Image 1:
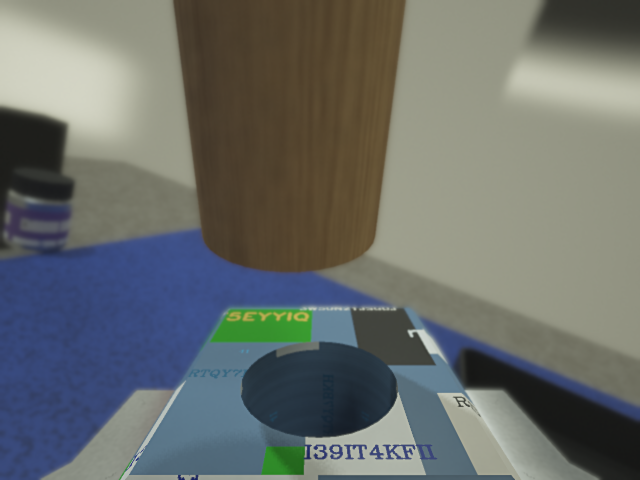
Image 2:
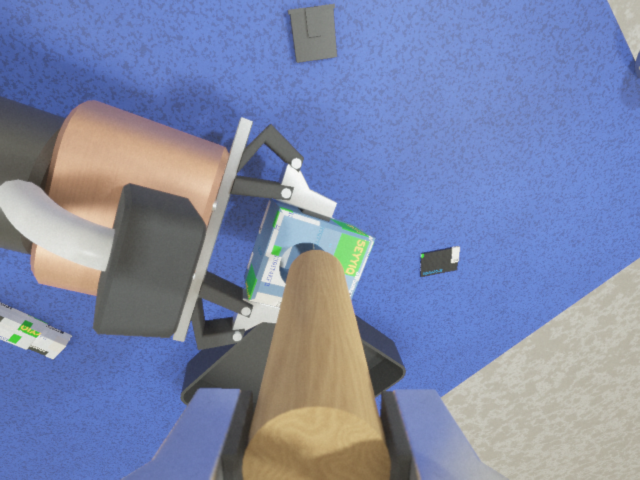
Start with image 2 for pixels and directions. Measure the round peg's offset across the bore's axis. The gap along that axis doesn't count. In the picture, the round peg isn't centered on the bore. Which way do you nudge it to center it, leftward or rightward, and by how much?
Rightward, 1.0 mm
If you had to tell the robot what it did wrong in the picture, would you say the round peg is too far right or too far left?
I'd say it's too far left.
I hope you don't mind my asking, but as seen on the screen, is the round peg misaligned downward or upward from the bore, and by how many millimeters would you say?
Upward, 4.8 mm
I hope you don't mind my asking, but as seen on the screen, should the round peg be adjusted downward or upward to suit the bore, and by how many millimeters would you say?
Downward, 4.8 mm
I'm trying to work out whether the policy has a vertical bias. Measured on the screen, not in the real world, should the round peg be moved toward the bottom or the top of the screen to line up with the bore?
Bottom
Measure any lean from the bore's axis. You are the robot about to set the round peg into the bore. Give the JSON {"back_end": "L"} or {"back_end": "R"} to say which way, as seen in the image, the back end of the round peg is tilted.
{"back_end": "L"}
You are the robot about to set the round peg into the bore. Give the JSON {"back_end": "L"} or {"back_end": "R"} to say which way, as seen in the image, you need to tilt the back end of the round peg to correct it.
{"back_end": "R"}
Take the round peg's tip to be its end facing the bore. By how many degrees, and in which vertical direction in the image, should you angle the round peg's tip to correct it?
3° up
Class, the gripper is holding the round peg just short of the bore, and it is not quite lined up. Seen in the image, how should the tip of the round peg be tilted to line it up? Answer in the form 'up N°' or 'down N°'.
up 3°
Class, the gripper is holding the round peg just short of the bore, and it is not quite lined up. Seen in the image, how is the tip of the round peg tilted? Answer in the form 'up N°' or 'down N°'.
down 3°
